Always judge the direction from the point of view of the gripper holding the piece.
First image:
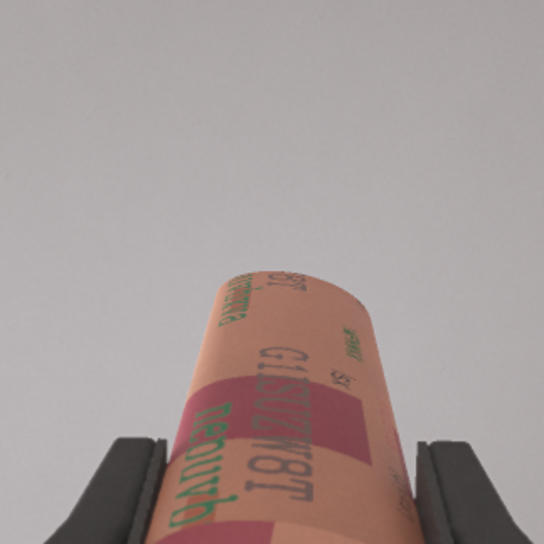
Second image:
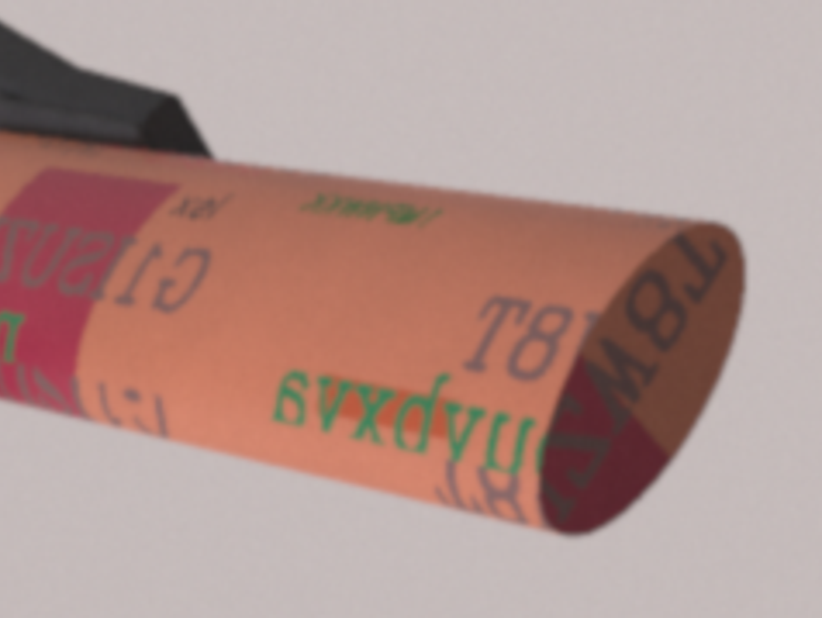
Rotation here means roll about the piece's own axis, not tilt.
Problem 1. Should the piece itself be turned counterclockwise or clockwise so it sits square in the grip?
counterclockwise
